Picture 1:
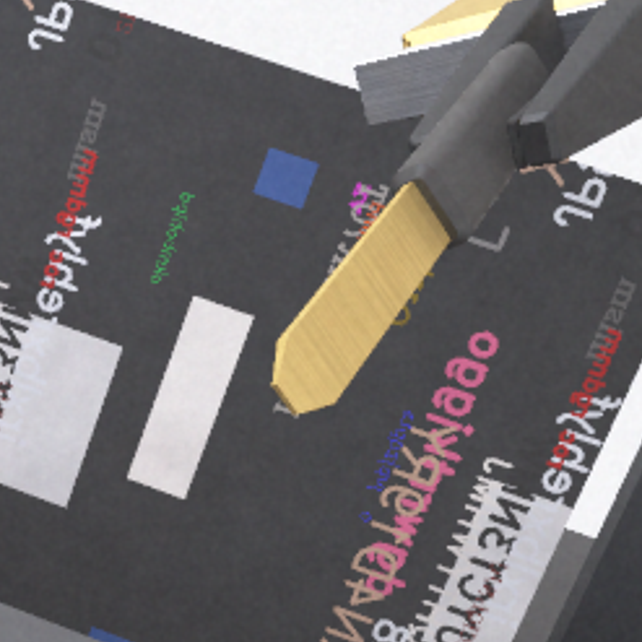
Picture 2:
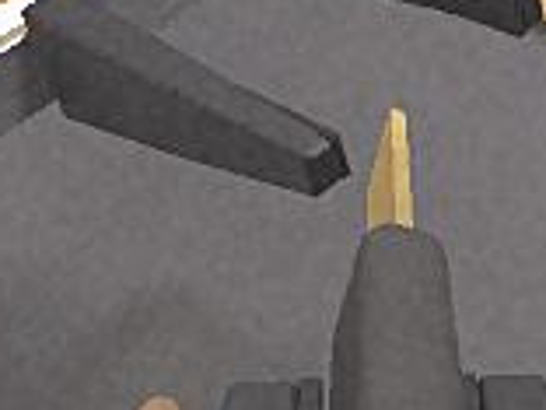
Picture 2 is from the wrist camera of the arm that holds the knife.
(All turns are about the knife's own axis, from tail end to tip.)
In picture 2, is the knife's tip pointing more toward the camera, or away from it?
Away
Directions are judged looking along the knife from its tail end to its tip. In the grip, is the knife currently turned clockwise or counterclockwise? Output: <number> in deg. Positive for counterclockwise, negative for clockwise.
-16.8
